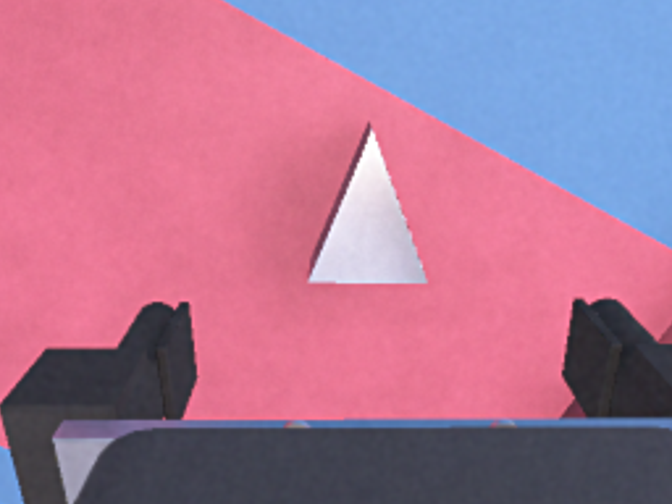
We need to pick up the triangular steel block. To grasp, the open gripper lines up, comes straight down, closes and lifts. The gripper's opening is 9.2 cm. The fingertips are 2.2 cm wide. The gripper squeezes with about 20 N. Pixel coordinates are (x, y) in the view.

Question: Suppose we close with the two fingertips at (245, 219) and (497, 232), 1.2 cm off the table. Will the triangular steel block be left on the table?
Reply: No.
